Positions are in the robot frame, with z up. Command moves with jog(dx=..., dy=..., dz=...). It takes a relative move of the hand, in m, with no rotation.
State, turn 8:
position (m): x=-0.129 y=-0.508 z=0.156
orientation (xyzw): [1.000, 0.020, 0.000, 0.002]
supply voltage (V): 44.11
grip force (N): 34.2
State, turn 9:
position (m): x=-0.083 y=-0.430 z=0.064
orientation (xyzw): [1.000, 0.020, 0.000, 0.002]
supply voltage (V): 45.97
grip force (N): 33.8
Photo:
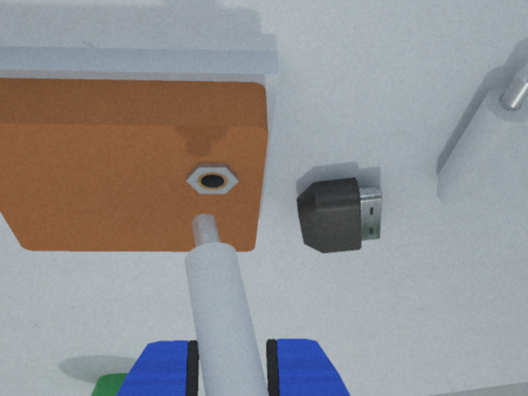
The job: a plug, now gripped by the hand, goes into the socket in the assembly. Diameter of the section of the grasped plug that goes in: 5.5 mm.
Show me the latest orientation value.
[1.000, 0.020, 0.000, 0.002]

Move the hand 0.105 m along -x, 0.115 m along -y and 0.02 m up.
jog(dx=-0.105, dy=-0.115, dz=0.020)

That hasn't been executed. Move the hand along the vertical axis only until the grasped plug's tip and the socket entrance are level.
jog(dx=0.000, dy=0.000, dz=-0.012)
